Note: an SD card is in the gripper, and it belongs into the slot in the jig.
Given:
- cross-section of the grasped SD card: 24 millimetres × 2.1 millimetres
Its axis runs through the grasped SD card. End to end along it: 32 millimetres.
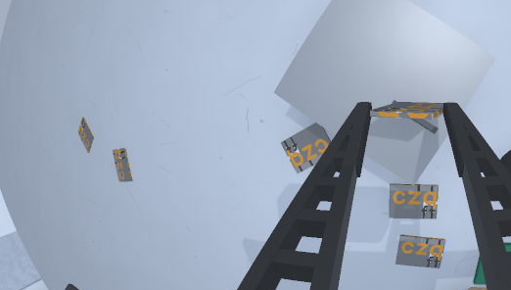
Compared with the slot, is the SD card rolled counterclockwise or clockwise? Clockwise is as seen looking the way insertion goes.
counterclockwise
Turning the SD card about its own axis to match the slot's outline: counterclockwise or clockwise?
clockwise
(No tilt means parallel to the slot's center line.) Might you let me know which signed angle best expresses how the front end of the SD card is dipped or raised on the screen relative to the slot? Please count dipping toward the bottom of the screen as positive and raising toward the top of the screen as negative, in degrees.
-5°
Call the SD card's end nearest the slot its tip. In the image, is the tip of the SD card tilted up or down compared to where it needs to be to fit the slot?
up
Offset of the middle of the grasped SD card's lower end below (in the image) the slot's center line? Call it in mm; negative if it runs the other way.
-6.1
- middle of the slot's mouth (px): (414,117)
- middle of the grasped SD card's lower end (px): (423,104)
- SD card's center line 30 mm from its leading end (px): (401,114)
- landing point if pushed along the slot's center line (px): (422,104)
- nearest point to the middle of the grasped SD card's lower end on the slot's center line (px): (415,118)
